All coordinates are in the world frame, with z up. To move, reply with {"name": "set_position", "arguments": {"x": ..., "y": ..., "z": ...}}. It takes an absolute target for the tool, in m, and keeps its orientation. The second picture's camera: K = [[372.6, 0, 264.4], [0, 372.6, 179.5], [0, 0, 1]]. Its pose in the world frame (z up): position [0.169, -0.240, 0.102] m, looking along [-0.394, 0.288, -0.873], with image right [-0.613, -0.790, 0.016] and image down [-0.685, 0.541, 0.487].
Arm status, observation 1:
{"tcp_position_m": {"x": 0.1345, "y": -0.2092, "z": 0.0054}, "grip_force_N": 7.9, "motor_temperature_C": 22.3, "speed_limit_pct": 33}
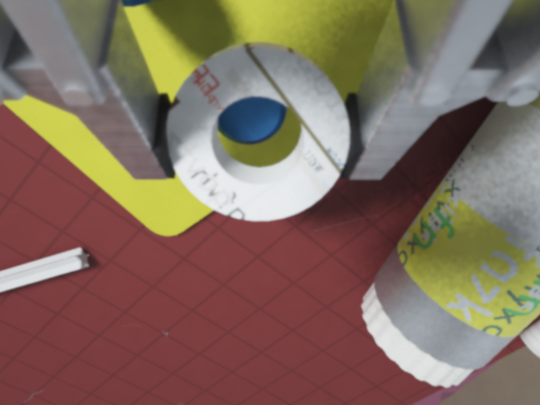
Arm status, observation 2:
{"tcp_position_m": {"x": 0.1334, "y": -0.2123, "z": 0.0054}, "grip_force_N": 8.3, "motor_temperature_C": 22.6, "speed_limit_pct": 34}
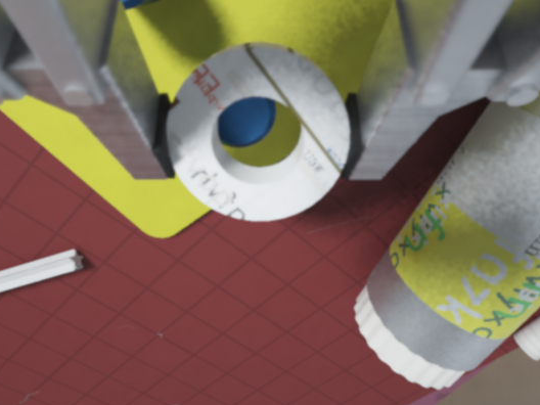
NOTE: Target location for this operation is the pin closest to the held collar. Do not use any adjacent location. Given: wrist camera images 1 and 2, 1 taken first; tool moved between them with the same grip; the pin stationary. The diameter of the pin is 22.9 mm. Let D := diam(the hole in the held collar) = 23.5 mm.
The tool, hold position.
{"name": "set_position", "arguments": {"x": 0.1334, "y": -0.2123, "z": 0.0054}}
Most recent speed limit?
34%
